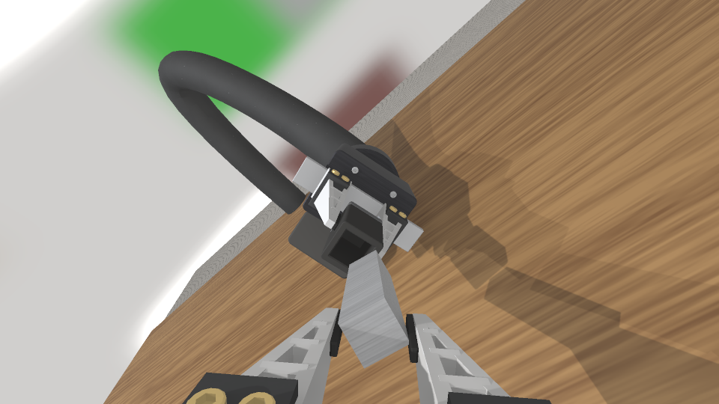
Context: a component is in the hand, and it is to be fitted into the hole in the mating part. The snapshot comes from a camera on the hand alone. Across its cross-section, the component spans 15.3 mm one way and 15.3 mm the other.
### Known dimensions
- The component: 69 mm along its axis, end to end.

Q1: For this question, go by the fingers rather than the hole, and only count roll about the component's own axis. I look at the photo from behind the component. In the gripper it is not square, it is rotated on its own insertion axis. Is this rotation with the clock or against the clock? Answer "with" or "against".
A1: against

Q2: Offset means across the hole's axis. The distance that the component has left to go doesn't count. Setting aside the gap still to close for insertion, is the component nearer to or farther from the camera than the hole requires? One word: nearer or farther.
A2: farther

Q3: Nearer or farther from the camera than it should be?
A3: farther

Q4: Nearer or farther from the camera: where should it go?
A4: nearer

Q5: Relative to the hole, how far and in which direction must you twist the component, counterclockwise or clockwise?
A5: Twist it 27.2° counterclockwise.

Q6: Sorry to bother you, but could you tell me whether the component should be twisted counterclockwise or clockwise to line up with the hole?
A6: Counterclockwise

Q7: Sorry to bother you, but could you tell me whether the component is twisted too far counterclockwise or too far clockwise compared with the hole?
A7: Clockwise

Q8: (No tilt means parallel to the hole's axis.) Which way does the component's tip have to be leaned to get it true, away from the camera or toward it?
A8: Toward

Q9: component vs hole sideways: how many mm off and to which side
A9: 10.4 mm, right

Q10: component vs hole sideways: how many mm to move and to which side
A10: 10.4 mm, left
